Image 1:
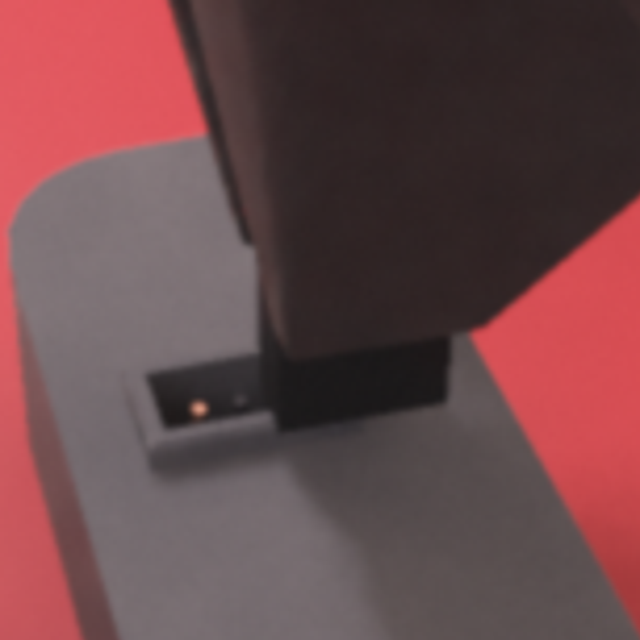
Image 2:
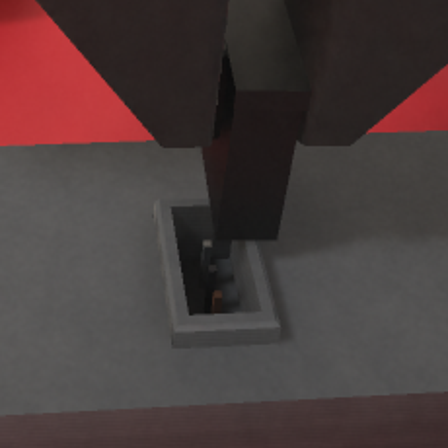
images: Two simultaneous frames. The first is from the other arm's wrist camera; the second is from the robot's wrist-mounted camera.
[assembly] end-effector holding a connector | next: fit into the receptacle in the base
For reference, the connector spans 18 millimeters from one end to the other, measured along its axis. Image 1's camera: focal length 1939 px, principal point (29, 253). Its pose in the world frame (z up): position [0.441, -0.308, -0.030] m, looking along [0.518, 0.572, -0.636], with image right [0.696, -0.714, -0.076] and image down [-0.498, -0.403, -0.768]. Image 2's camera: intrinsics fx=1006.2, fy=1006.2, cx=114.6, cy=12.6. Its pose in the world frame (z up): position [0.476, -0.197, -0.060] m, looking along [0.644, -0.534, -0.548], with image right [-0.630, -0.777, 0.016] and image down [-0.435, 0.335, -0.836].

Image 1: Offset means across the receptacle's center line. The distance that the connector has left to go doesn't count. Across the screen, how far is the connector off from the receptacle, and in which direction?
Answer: 7.9 mm to the right
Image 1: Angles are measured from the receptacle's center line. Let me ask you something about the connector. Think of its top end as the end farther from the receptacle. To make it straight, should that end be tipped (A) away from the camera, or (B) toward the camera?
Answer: A
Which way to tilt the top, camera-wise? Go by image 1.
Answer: Away from the camera.
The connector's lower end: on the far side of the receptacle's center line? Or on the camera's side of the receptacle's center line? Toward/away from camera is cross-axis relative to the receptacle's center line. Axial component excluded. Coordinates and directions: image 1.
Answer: Camera's side
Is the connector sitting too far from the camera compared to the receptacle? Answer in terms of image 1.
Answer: No
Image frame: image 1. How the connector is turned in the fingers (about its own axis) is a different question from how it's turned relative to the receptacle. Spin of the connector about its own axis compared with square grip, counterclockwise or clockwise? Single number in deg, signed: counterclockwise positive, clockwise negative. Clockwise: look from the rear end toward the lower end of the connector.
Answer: 0
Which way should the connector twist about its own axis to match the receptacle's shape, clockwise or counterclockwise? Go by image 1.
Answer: Counterclockwise
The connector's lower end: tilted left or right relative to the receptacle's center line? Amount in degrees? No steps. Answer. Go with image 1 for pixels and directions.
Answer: Right, 1°
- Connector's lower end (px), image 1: (352, 394)
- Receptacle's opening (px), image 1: (240, 385)
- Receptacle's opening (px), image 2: (213, 256)
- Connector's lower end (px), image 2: (236, 194)
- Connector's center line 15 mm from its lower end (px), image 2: (256, 68)
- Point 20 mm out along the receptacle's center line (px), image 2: (232, 73)
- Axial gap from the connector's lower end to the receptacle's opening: 0.4 mm
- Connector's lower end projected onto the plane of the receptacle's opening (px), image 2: (236, 197)
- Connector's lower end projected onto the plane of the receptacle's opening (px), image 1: (352, 398)
